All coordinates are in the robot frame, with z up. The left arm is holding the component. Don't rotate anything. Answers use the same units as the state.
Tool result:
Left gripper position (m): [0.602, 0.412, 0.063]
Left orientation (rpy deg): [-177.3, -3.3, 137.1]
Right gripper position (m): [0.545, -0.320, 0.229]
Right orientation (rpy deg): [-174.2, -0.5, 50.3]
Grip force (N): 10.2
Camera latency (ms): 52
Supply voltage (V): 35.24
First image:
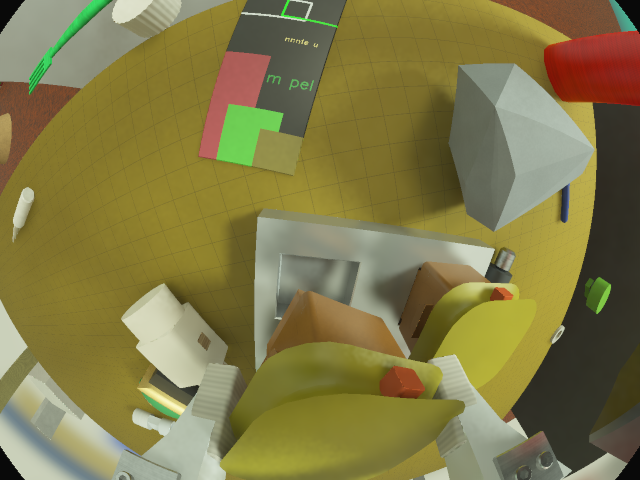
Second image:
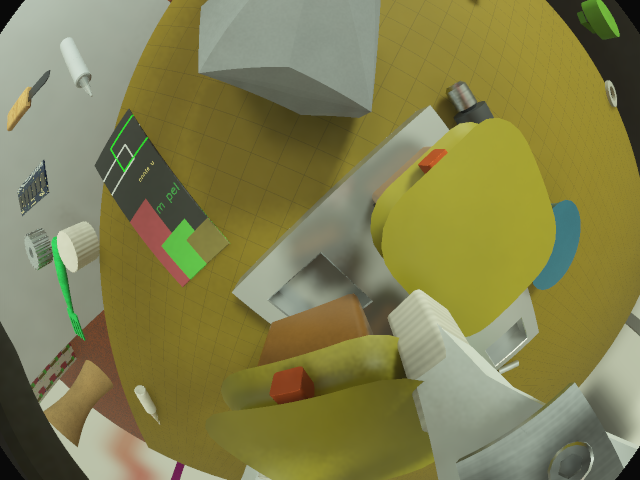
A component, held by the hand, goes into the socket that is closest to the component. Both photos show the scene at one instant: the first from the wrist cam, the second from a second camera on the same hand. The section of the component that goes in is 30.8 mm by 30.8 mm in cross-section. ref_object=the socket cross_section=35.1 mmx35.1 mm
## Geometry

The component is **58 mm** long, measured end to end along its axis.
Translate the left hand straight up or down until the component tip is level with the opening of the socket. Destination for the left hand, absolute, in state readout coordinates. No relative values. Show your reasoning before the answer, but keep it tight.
Now at [0.602, 0.412, 0.063]
Move by [0.000, 0.000, -0.017]
x: 0.602 + 0.000 = 0.602
y: 0.412 + 0.000 = 0.412
z: 0.063 - 0.017 = 0.046
So: [0.602, 0.412, 0.046]
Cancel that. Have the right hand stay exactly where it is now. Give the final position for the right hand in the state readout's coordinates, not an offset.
[0.545, -0.320, 0.229]
